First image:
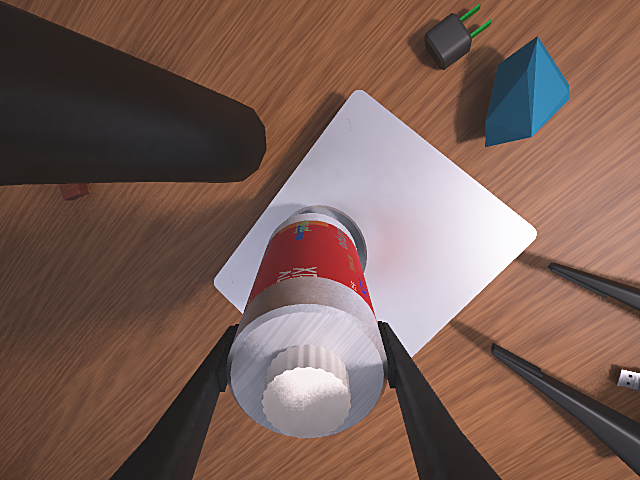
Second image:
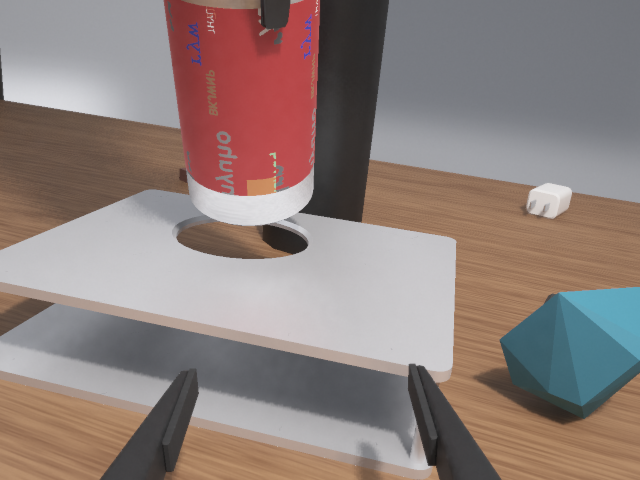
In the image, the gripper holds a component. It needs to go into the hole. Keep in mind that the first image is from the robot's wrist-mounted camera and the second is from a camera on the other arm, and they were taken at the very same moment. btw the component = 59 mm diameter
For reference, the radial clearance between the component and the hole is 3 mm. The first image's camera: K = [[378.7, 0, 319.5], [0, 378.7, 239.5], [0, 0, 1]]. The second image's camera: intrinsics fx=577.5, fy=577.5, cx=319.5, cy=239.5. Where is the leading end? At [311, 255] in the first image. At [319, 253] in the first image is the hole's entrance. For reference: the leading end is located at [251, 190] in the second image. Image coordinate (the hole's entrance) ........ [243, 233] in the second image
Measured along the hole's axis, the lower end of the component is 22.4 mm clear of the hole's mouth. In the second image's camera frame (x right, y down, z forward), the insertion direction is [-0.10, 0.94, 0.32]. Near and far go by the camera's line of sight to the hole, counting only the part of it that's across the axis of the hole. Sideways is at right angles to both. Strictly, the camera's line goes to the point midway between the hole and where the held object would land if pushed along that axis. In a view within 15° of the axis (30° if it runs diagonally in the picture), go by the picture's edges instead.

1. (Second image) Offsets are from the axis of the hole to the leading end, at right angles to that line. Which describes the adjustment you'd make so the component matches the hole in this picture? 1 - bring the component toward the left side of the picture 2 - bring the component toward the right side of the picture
1
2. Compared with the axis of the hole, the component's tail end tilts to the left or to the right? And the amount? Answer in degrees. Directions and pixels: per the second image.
5 degrees left
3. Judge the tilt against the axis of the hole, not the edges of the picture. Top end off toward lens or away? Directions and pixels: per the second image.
toward
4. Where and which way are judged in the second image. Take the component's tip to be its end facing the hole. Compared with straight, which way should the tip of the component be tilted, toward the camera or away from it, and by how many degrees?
Toward the camera, 21°
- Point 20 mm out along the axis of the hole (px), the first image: [310, 258]
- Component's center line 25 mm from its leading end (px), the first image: [310, 271]
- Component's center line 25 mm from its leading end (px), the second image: [249, 145]
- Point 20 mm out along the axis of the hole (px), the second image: [246, 194]
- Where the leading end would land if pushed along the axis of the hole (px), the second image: [249, 234]
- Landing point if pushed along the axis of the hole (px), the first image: [321, 250]
